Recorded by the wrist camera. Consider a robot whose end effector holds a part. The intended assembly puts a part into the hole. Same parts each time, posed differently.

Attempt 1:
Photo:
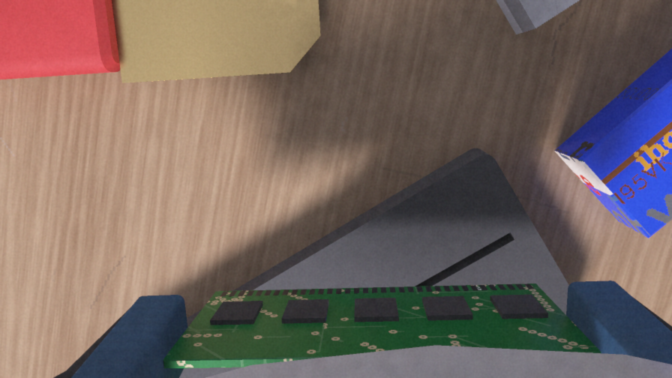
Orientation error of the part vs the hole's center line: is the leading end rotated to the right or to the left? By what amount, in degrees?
left, 0.8°
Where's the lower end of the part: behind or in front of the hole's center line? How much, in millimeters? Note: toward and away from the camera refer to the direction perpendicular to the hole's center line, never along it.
in front, 9.4 mm
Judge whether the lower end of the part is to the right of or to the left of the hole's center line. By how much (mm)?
left, 1.9 mm
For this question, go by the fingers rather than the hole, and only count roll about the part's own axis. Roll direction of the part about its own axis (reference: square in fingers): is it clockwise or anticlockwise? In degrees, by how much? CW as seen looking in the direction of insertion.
clockwise, 0.1°
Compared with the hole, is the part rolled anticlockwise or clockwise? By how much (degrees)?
clockwise, 29.7°

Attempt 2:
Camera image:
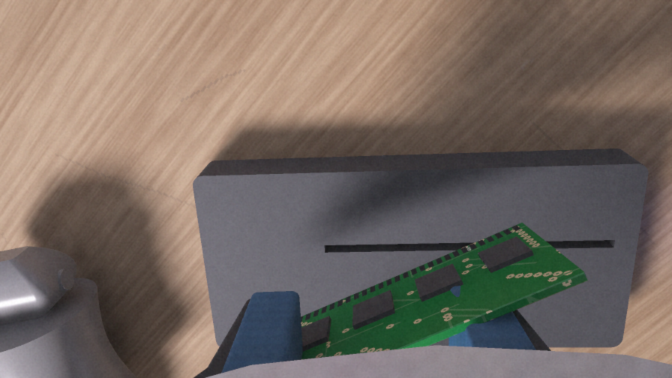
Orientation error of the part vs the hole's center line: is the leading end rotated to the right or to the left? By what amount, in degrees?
left, 3.2°
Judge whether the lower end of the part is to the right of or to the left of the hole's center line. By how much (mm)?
left, 23.7 mm
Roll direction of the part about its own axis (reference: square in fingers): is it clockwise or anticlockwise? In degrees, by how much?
anticlockwise, 22.3°
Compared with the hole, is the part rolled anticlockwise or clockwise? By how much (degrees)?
anticlockwise, 22.5°

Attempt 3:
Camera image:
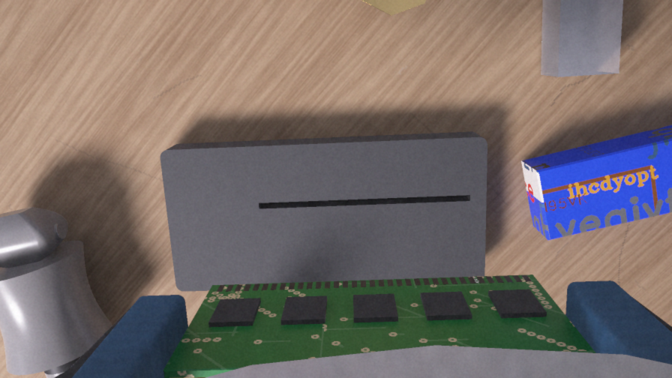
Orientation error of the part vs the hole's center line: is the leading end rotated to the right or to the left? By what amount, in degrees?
0.0°
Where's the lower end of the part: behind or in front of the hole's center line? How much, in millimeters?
0.0 mm
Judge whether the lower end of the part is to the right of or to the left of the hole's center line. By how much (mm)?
0.0 mm
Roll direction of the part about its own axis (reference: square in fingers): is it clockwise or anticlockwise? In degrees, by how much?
0.0°
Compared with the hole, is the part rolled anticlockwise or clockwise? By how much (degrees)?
0.0°

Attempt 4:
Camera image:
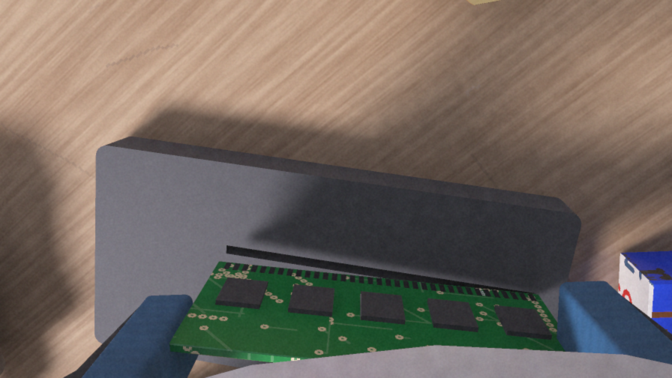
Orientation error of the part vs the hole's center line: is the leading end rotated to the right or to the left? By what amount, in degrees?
left, 3.7°
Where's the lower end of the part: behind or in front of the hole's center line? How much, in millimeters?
behind, 0.2 mm
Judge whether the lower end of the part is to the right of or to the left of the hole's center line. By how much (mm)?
left, 0.2 mm
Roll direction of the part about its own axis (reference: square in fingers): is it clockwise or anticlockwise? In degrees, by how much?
clockwise, 8.1°
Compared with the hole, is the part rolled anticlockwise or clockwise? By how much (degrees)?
anticlockwise, 1.5°

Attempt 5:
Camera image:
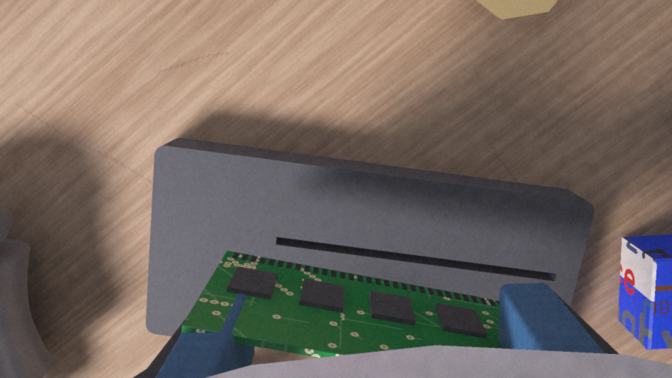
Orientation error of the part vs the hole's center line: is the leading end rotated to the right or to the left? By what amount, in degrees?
0.0°
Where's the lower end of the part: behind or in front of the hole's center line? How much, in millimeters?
in front, 3.5 mm
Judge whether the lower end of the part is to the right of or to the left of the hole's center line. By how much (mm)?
left, 8.7 mm
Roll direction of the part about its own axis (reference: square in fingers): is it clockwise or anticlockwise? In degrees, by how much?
clockwise, 13.2°
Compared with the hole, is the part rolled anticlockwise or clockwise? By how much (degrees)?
clockwise, 3.1°

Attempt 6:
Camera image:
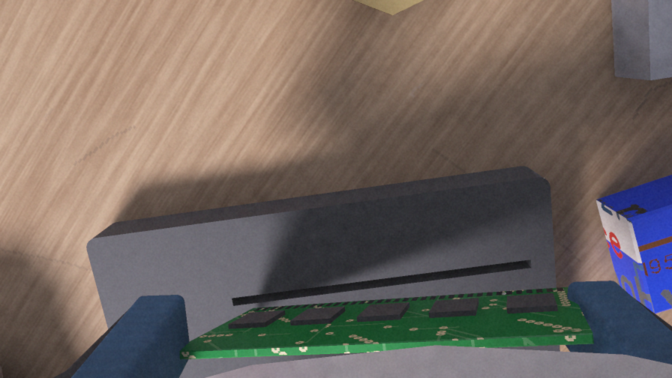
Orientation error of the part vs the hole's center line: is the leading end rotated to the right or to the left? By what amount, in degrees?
right, 13.8°
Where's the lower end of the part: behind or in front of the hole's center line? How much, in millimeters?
behind, 0.9 mm
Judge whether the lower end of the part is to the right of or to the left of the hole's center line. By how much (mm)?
right, 3.7 mm
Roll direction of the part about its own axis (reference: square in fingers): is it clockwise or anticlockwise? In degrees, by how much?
anticlockwise, 5.3°
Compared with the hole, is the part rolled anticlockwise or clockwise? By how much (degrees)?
anticlockwise, 1.2°

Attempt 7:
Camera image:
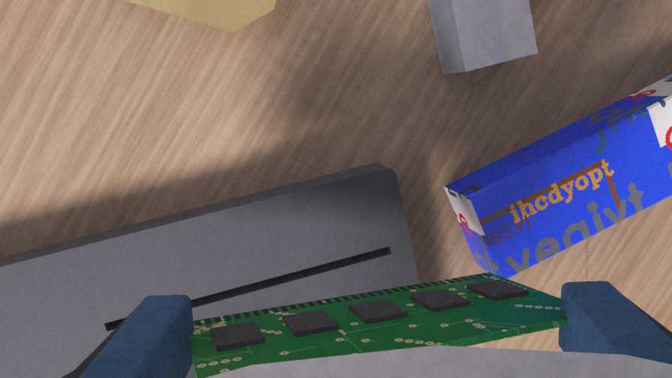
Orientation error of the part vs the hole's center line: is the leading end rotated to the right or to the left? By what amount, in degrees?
left, 10.9°
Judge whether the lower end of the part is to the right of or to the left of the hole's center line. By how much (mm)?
right, 22.0 mm
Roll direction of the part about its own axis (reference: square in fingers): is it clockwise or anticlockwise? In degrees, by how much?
anticlockwise, 1.6°
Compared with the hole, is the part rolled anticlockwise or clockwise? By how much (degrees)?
clockwise, 10.2°

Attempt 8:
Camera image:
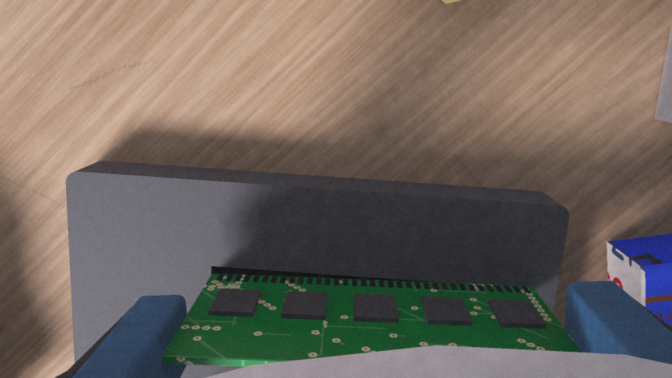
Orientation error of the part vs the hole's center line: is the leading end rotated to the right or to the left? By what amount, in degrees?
left, 0.1°
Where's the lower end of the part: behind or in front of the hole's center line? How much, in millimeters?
behind, 0.1 mm
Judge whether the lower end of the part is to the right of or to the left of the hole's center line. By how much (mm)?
0.0 mm
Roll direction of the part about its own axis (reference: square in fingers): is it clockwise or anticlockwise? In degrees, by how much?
clockwise, 4.5°
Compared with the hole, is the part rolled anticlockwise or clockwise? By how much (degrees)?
anticlockwise, 1.9°
